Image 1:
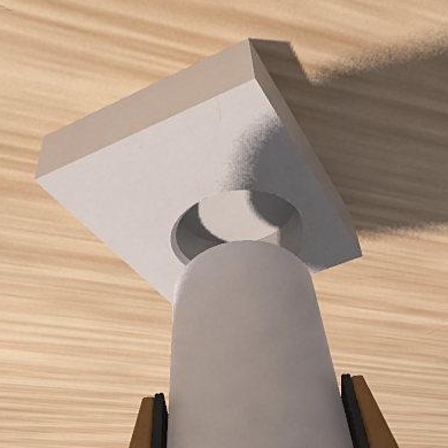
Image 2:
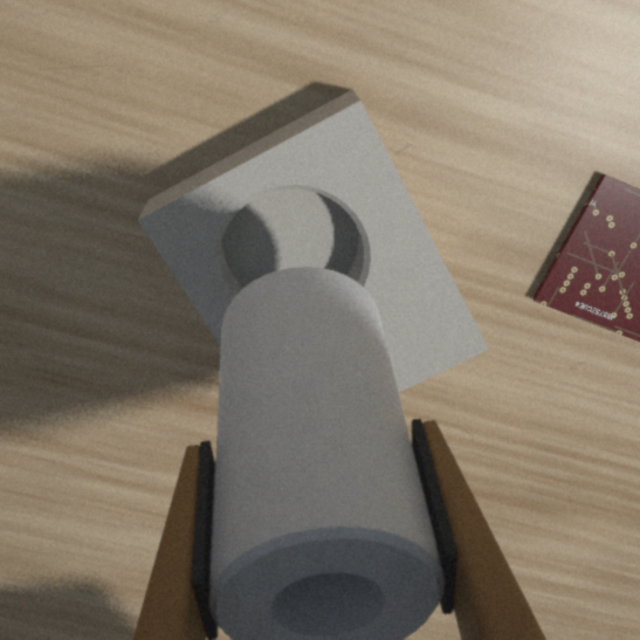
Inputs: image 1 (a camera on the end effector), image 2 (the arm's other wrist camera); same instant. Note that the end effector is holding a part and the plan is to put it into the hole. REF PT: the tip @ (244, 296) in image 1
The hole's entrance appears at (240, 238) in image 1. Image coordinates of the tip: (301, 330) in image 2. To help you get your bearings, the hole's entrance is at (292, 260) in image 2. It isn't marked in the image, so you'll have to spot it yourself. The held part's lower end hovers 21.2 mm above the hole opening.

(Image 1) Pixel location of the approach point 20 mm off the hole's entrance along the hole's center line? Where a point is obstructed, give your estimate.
(247, 305)

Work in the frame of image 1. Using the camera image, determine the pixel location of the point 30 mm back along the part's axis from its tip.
(255, 411)

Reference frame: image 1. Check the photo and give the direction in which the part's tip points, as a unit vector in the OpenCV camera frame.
[-0.06, -0.51, 0.86]

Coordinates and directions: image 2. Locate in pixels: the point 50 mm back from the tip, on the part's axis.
(326, 588)

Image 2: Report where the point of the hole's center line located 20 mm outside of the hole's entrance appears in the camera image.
(295, 301)

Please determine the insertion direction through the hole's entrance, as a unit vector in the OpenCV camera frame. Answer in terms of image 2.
[-0.04, -0.30, 0.95]

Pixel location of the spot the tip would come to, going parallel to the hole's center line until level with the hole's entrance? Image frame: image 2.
(297, 283)

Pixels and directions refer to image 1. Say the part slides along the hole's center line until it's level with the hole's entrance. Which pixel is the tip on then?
(236, 223)

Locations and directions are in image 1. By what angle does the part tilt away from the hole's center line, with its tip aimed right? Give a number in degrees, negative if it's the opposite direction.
0

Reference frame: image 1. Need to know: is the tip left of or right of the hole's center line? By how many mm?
Left, 1 mm

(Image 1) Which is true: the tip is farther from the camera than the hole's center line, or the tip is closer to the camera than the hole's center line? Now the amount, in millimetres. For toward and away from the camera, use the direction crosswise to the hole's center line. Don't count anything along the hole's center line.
Closer, 6 mm

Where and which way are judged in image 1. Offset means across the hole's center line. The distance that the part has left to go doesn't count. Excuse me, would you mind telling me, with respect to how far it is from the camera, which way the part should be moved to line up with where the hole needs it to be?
Farther from the camera

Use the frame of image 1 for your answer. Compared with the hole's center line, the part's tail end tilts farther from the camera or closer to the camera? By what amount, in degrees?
Closer, 14°

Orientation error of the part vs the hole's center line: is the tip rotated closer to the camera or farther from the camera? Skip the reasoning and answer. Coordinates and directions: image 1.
Farther

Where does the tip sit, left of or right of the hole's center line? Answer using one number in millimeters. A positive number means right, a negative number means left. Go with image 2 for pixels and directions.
1
